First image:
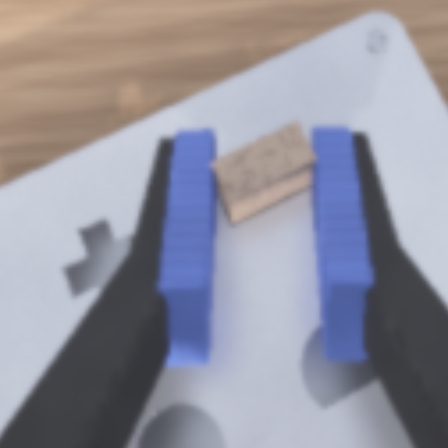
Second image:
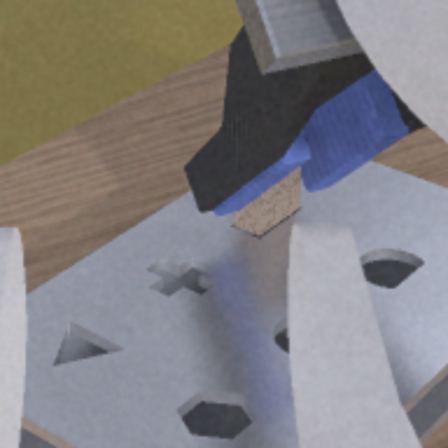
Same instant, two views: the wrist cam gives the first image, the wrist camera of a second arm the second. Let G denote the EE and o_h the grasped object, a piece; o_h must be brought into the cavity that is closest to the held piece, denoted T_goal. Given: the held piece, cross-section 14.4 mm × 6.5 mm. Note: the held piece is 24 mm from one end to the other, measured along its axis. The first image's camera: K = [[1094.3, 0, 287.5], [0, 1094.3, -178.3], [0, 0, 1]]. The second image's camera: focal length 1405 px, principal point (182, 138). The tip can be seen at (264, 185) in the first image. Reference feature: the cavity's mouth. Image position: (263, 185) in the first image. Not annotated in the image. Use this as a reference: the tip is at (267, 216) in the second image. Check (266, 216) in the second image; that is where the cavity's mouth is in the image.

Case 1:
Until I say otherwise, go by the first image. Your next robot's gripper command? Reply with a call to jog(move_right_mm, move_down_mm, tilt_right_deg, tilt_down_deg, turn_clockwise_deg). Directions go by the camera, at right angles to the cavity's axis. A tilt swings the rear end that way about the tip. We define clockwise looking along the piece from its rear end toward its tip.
jog(-0.1, -0.1, 0, 0, 0)
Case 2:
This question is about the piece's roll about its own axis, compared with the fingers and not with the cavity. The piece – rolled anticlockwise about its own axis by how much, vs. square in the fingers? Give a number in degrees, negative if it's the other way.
+24
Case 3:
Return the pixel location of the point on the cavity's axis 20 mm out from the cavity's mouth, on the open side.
(262, 164)
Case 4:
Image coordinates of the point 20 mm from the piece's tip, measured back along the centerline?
(264, 164)
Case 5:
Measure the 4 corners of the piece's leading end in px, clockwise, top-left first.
(217, 186), (294, 149), (310, 184), (233, 223)
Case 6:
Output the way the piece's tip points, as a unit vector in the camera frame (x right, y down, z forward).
[-0.02, 0.45, 0.89]
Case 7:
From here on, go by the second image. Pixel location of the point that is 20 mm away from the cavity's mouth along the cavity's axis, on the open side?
(270, 131)
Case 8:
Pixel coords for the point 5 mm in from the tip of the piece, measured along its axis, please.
(268, 195)
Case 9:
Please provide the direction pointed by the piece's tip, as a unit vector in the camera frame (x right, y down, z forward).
[-0.01, 0.88, 0.47]
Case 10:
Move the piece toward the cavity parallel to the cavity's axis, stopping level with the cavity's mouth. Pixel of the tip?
(267, 217)
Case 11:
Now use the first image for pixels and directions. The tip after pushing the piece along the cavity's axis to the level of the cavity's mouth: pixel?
(264, 185)
